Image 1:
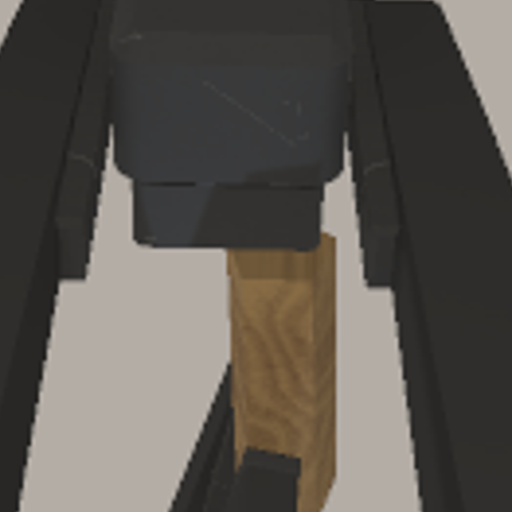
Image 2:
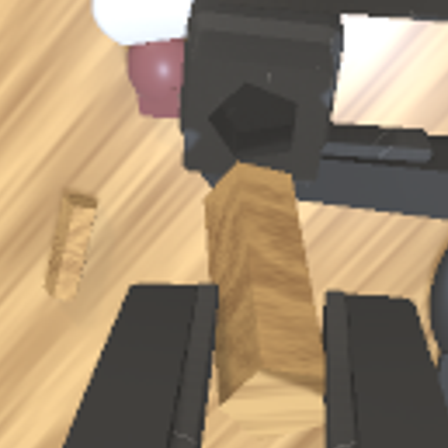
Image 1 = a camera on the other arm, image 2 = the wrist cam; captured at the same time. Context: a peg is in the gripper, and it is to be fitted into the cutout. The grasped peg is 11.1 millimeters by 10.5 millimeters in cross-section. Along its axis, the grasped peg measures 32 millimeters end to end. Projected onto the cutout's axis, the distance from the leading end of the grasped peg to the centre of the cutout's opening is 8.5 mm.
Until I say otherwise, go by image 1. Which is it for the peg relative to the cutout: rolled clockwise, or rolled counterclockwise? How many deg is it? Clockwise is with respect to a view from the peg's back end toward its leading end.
Counterclockwise, 4°
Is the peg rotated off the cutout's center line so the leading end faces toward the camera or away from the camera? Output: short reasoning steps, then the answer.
Leading end at x=279, y=247
20 mm back along its center line: x=283, y=402
If it were straight, that would be at x=272, y=380
The difference has a component of 22.4 px toward the camera
At about 8.17 px/mm, that's 22.4 / 8.17 = 2.7 mm
Its back end leans asin(2.7 / 20) = 8° that way, so its leading end points away from the camera
Final answer: Away
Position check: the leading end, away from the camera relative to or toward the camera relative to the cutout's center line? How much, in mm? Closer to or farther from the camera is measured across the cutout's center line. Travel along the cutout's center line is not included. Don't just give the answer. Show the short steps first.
Image 1: leading end at x=279, y=247, cutout at x=228, y=179
Image 2: leading end at x=251, y=197, cutout at x=255, y=123
Let g be the gap along the axis, d the offset away from image 1's camera, and s the offset to the right in image 1
s ≈ 5.3 mm
In image 1 it looks 6.5 mm out along the axis: 0.72 g - 0.69 d + 0.02 s = 6.5
In image 2 it looks 0.3 mm across the axis (right is positive): -1.0 d = 0.3
Solving: g = 8.6 mm, d = -0.3 mm
Final answer: Toward, 0.3 mm
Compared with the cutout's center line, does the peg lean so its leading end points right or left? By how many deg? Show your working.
Leading end at x=279, y=247
20 mm back along its center line: x=283, y=402
If it were straight, that would be at x=272, y=380
The difference has a component of 11.3 px right
At about 9.43 px/mm, that's 11.3 / 9.43 = 1.2 mm
Its back end leans asin(1.2 / 20) = 3° that way, so its leading end points left
Final answer: Left, 3°
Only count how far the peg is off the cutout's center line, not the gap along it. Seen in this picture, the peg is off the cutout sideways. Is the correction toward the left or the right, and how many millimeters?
Toward the left, 5.3 mm
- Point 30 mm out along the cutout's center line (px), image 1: x=223, y=384
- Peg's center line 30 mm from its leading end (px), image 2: x=276, y=390
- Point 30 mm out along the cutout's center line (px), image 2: x=242, y=278
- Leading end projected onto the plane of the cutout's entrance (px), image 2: x=254, y=158
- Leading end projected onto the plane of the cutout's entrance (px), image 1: x=282, y=184
